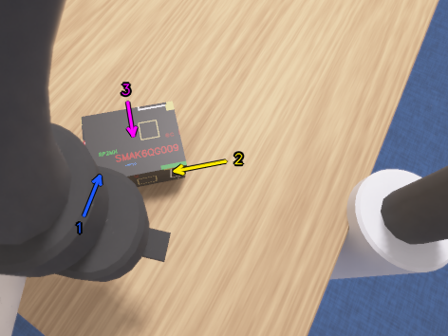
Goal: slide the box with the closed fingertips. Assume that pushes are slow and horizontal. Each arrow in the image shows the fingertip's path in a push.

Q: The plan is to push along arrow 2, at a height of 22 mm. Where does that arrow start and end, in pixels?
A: From (225, 161) to (174, 171)

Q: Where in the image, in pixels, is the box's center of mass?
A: (134, 147)

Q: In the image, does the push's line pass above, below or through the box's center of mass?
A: Below it

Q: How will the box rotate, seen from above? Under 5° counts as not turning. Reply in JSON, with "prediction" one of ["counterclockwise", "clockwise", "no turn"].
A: {"prediction": "clockwise"}
